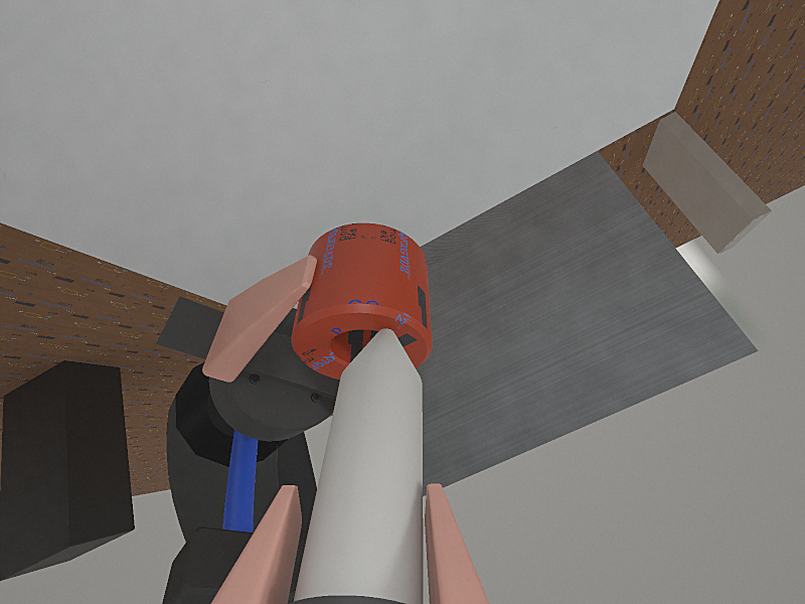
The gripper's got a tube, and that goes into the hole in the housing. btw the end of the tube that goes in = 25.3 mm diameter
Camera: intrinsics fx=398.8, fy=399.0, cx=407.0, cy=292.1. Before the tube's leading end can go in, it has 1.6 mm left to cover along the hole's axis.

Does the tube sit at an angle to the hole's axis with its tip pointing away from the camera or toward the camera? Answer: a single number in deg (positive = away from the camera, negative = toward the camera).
13
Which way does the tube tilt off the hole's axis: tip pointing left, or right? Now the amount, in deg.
Right, 4°
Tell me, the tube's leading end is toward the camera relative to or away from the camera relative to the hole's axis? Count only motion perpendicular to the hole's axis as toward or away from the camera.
Toward
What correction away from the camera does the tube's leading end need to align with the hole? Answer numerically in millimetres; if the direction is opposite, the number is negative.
13.3
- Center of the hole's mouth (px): (364, 350)
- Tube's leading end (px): (386, 335)
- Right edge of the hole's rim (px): (398, 351)
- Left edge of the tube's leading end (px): (377, 334)
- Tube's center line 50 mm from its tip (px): (372, 468)
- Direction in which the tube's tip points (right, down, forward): [0.03, -0.59, 0.81]
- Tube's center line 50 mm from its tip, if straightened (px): (383, 487)
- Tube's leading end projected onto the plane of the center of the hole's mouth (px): (386, 331)
